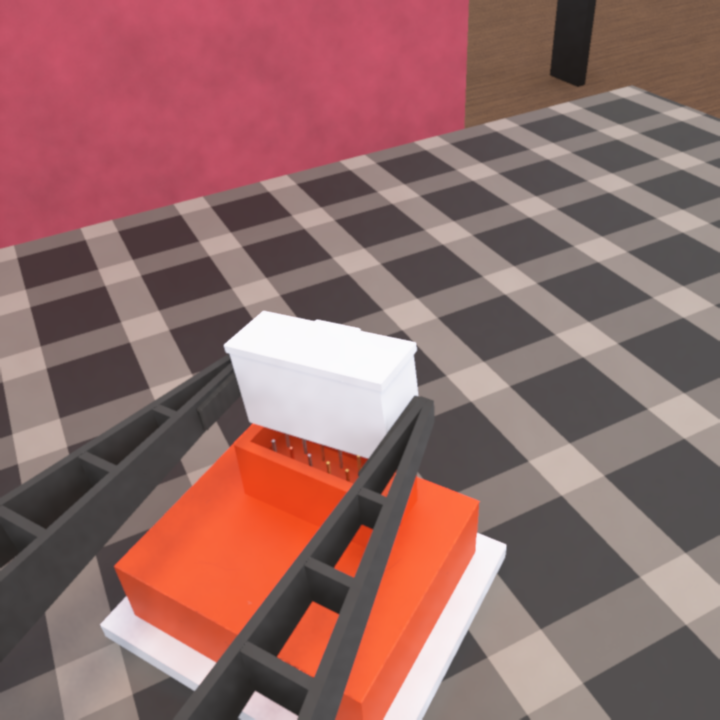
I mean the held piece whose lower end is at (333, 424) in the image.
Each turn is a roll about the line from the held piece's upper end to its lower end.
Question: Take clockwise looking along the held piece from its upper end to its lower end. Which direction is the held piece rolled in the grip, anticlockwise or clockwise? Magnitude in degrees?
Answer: 0°
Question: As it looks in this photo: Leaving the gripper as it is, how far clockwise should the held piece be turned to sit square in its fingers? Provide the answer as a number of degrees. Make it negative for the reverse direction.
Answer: 0
